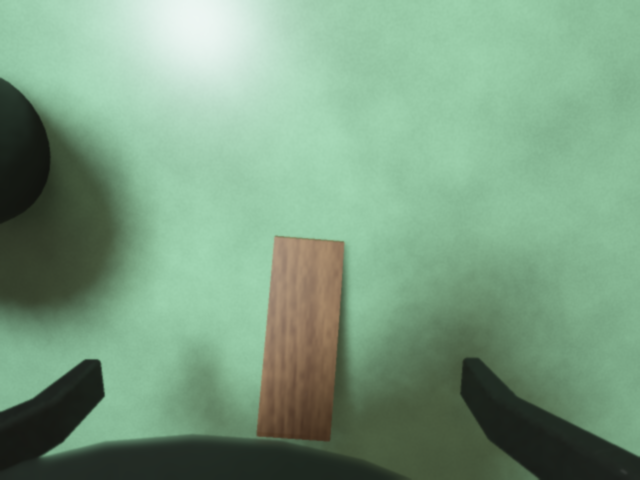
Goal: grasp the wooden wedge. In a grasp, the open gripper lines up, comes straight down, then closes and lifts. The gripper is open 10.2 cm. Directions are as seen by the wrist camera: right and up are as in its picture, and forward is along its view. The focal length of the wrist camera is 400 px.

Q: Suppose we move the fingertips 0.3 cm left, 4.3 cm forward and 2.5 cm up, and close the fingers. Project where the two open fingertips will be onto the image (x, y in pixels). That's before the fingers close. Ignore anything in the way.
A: [153, 276] and [414, 275]

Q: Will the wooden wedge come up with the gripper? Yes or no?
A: Yes

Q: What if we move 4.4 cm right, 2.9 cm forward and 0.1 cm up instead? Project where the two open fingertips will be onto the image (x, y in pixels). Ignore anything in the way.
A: [271, 347] and [556, 346]

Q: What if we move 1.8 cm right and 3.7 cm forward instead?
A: [203, 345] and [473, 344]

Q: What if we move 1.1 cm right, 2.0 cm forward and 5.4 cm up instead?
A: [169, 195] and [472, 195]
